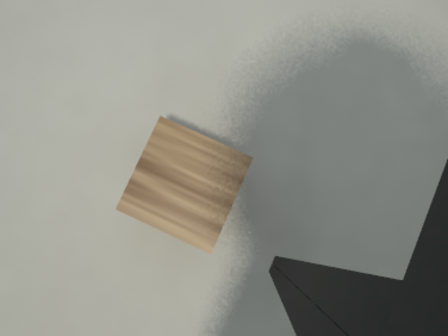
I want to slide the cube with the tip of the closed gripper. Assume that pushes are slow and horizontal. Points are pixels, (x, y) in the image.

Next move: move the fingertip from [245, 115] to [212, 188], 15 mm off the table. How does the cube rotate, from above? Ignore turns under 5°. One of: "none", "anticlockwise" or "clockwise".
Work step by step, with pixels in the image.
In the image, it goes mostly down.
The center of mass is at [186, 185].
The push's line passes right of the center of mass.
Pushing down, right of the center of mass, turns it clockwise.
Answer: clockwise
